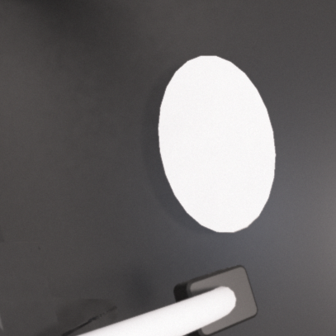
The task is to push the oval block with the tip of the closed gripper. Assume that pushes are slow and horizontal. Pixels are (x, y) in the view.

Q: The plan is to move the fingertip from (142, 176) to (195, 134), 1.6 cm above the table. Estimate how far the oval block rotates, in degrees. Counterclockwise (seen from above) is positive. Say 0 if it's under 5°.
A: -11
